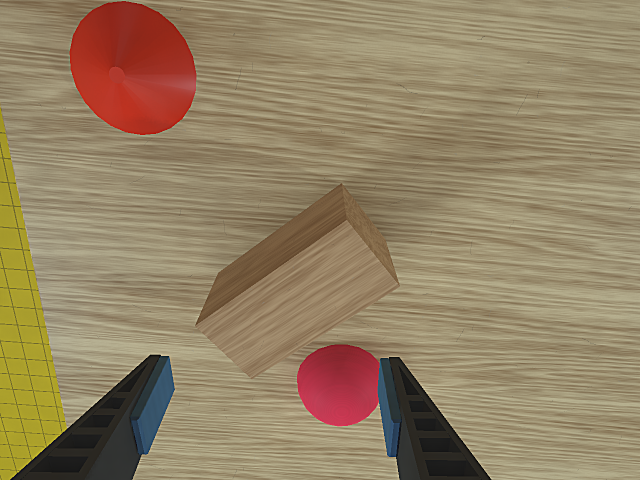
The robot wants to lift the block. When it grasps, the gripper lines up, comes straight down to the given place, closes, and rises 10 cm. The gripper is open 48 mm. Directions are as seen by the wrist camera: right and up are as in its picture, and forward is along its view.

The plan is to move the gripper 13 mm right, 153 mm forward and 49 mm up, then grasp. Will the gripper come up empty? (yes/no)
yes

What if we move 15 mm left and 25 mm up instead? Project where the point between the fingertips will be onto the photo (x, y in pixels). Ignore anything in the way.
(211, 264)

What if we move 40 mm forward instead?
(287, 336)
